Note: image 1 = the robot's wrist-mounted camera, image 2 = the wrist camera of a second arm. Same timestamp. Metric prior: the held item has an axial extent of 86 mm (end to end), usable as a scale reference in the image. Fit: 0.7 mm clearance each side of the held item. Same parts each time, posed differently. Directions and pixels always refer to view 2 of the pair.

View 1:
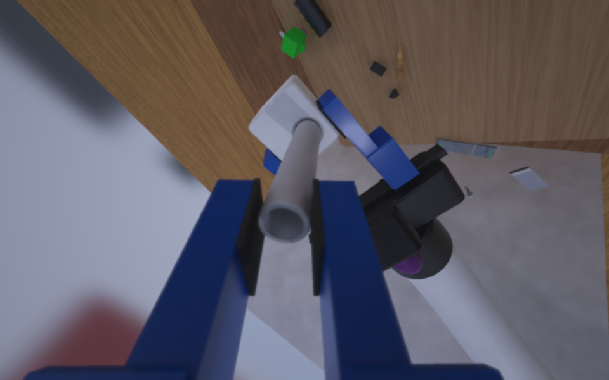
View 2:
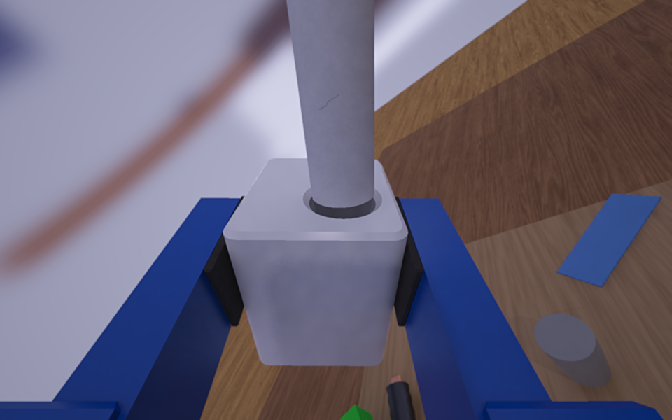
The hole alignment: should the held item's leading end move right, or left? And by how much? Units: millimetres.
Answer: left, 0.1 mm

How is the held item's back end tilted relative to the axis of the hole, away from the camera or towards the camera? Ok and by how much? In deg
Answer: away, 4°

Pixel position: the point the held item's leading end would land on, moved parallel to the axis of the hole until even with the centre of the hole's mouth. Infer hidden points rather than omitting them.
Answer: (343, 196)

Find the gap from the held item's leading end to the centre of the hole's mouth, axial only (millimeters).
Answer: 1.0 mm

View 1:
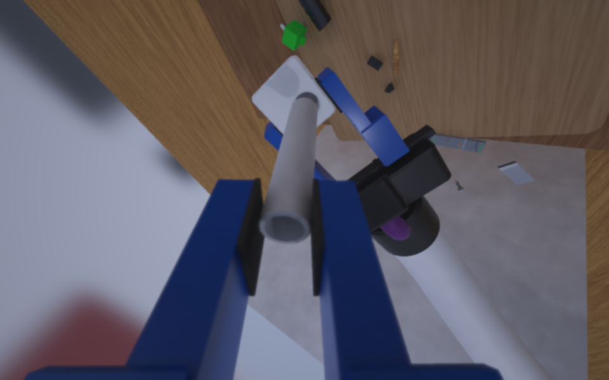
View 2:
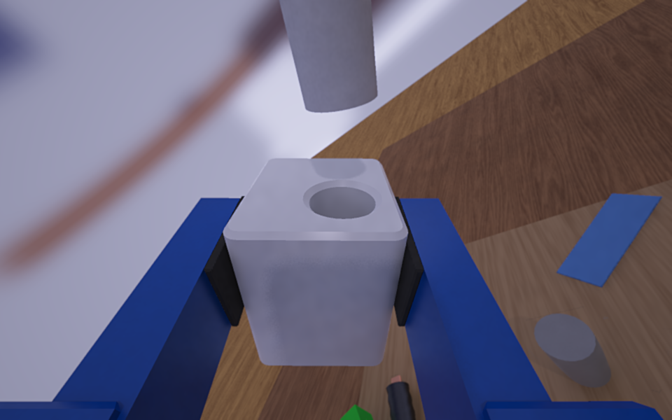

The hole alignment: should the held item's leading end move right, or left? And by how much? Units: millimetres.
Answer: right, 0.8 mm

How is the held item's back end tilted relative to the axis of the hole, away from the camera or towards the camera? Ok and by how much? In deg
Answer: towards, 5°

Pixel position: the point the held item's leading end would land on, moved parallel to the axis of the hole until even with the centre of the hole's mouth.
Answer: (339, 192)

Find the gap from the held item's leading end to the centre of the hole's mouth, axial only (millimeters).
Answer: 22.2 mm

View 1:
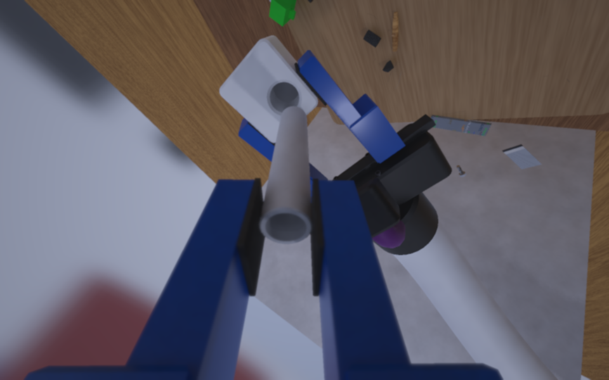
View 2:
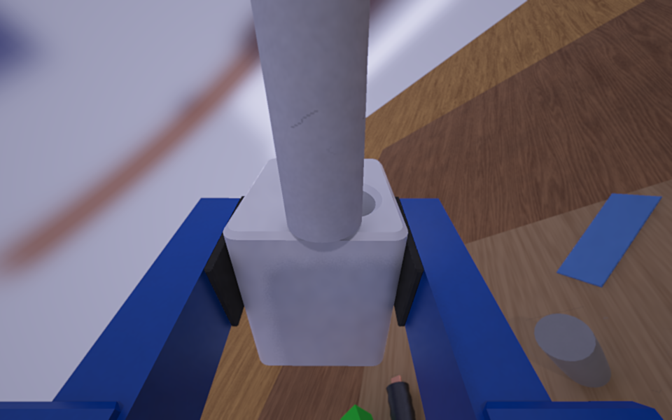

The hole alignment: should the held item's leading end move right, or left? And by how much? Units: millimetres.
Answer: right, 4.1 mm

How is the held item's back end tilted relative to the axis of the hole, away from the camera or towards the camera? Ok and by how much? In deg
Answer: towards, 1°

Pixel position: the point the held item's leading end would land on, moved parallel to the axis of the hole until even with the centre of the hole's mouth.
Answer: (324, 223)

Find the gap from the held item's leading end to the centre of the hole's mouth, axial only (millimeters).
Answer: 1.4 mm

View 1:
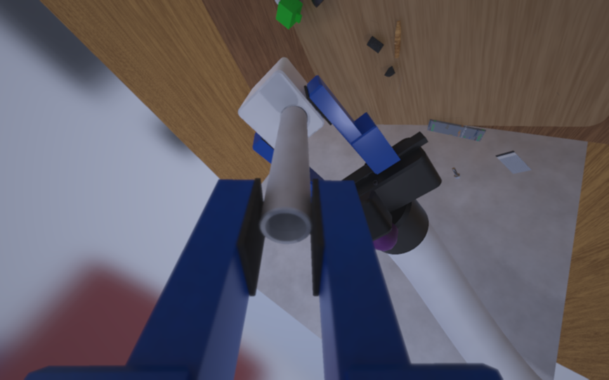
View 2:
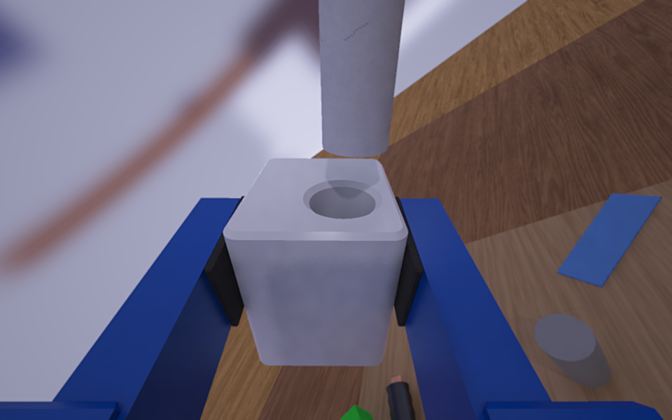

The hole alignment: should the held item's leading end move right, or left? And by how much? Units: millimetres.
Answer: left, 2.6 mm

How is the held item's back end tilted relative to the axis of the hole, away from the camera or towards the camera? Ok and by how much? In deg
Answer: 0°

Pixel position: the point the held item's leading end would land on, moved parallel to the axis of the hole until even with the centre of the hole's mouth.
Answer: (352, 190)

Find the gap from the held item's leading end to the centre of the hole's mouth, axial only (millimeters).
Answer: 11.9 mm

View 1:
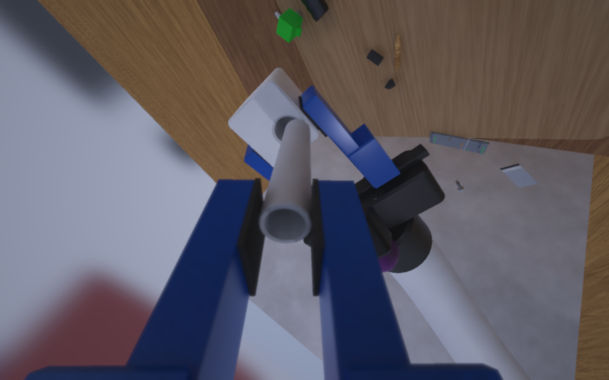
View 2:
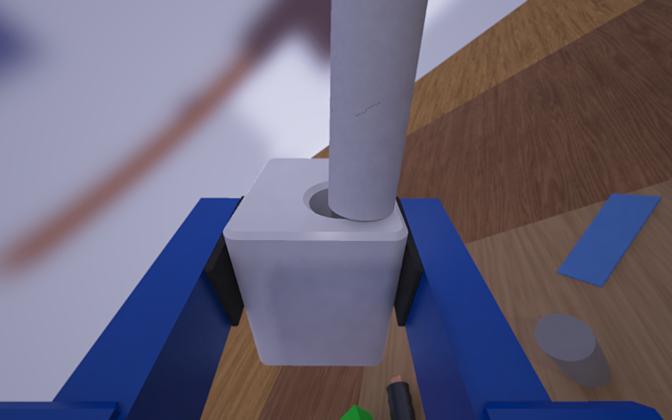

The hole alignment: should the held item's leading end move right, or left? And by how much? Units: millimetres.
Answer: left, 4.6 mm

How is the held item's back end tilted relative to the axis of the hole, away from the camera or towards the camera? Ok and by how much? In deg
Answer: away, 3°

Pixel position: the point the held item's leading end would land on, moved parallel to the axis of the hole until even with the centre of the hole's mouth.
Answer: (360, 205)

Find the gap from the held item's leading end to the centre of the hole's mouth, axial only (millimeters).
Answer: 0.6 mm
